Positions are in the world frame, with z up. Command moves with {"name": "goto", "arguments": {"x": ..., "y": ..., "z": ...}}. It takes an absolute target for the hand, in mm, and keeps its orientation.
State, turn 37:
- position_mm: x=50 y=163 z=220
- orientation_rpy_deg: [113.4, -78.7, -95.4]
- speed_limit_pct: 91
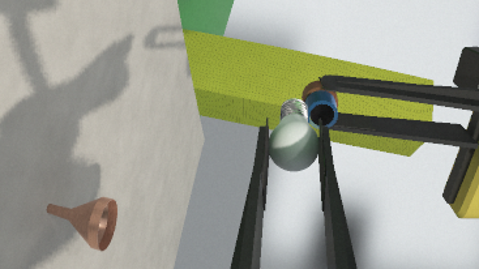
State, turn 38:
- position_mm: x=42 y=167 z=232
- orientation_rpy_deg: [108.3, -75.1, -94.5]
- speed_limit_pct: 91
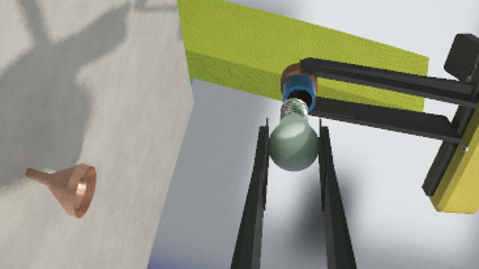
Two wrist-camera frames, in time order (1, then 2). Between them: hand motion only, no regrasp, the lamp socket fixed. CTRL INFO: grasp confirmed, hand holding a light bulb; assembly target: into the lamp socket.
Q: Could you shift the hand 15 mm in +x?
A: {"name": "goto", "arguments": {"x": 57, "y": 167, "z": 232}}
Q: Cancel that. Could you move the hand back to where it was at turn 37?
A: {"name": "goto", "arguments": {"x": 50, "y": 163, "z": 220}}
